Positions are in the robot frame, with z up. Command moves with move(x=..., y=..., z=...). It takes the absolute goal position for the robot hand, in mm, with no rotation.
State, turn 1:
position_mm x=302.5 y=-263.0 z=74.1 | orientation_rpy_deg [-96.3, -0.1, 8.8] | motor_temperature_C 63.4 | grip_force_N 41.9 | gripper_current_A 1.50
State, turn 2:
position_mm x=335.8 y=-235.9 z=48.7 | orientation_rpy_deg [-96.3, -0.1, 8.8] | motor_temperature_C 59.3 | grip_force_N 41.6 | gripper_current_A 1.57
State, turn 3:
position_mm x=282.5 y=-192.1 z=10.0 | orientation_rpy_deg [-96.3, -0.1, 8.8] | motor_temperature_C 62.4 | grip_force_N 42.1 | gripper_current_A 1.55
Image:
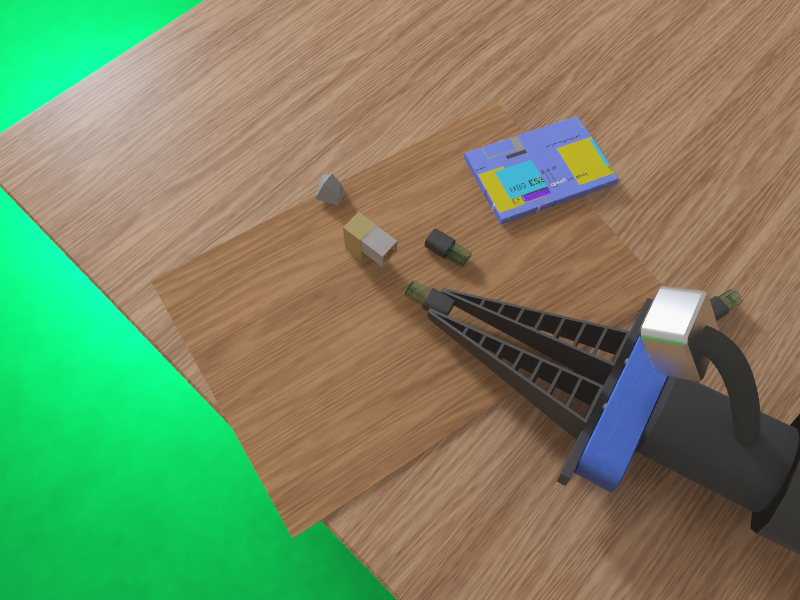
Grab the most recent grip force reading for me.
42.1 N
